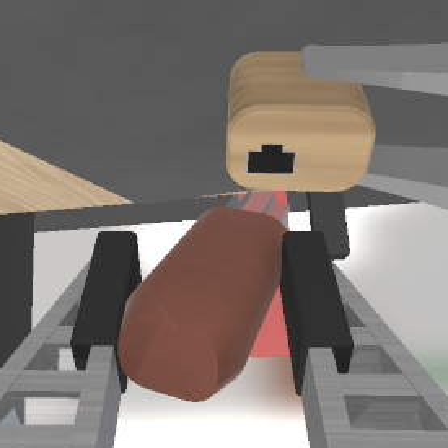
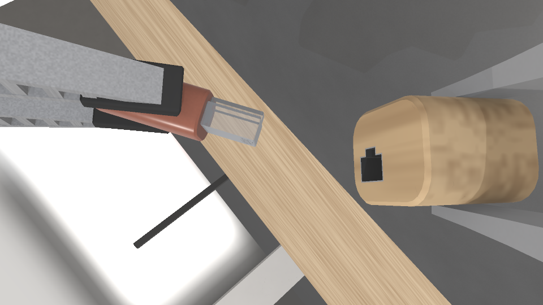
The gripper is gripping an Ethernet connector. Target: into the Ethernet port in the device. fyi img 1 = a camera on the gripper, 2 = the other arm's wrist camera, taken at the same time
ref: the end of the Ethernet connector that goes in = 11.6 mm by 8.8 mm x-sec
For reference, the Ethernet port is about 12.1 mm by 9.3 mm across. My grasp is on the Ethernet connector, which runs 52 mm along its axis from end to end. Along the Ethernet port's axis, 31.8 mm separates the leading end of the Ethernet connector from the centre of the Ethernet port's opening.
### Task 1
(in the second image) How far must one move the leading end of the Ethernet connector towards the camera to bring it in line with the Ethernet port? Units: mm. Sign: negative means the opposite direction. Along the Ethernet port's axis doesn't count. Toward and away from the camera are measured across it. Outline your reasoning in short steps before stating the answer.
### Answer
The second image: tip at (258, 132), Ethernet port at (371, 168)
The first image: tip at (261, 212), Ethernet port at (270, 162)
Let g be the gap along the axis, d the offset away from the second image's camera, and s the offset downward in the second image
s ≈ -10.1 mm
In the second image it looks 30.1 mm out along the axis: 0.88 g + 0.48 d + 0.02 s = 30.1
In the first image it looks -2.6 mm across the axis (right is positive): -0.98 d - 0.22 s = -2.6
Solving: g = 31.8 mm, d = 4.9 mm
Final answer: 4.9

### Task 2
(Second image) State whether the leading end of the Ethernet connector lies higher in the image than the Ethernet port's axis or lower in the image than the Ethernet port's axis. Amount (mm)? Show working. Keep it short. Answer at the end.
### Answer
Tip at (258, 132), Ethernet port at (371, 168)
Gap along the axis ≈ 31.8 mm
Pushed straight in, it lands at (363, 133)
Its miss has a component of 34.6 px up in the image
Scale that way ≈ 3.45 px/mm
Offset = 34.6 / 3.45 = 10.0 mm
Final answer: Higher, 10.0 mm

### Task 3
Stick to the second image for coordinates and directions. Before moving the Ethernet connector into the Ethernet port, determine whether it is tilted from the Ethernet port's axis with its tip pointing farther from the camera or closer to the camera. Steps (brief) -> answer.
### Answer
If it were straight, the Ethernet connector would be seen about 77° from end-on
It's seen about 95° from end-on
Its tail end leans 95 - 77 = 18° farther from the camera, so its tip points closer to the camera
Final answer: Closer

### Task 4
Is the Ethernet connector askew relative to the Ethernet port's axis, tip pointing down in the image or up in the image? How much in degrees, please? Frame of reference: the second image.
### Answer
Down, 17 degrees
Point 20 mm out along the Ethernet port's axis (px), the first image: (273, 213)
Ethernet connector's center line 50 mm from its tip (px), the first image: (172, 353)
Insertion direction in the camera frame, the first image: [0.09, -0.63, 0.77]
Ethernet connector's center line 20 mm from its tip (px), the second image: (189, 112)
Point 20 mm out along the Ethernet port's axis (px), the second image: (304, 169)
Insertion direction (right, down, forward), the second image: [0.97, 0.00, 0.25]
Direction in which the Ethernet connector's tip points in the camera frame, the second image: [0.95, 0.29, -0.05]
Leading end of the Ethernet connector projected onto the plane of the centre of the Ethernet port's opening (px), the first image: (258, 129)

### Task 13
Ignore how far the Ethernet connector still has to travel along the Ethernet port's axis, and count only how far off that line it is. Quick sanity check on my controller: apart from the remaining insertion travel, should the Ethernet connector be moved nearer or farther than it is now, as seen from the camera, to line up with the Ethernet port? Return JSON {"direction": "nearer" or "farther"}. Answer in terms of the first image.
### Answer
{"direction": "farther"}
